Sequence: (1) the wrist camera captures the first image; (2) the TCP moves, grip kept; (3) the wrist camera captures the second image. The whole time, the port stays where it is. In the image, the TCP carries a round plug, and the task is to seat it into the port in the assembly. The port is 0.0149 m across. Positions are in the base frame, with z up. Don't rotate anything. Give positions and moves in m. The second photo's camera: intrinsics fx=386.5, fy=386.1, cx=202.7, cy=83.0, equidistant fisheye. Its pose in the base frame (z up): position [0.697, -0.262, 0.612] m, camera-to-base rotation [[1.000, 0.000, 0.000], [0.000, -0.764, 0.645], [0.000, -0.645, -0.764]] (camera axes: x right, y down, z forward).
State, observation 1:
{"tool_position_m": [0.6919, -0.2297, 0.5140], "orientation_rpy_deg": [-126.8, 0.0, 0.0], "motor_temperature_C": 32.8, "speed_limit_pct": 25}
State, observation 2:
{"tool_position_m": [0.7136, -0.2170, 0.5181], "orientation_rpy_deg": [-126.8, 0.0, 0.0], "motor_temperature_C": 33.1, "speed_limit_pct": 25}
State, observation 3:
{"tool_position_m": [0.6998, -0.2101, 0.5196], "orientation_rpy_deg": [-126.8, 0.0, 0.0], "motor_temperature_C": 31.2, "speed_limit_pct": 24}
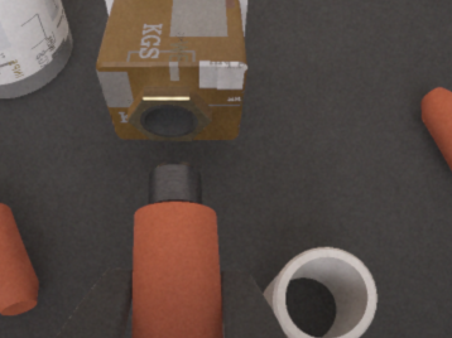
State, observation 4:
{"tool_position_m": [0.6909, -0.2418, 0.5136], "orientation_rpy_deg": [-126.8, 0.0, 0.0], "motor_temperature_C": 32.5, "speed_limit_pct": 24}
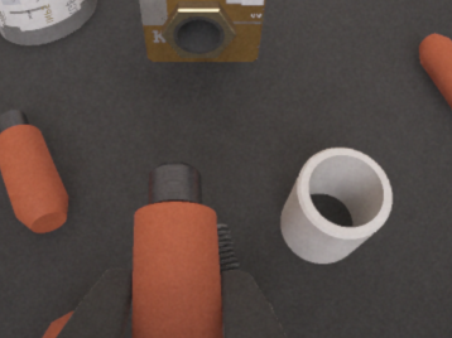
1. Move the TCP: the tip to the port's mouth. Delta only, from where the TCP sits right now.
[0.0063, 0.0489, 0.0042]

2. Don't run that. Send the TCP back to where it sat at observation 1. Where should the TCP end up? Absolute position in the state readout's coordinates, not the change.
[0.6919, -0.2297, 0.5140]
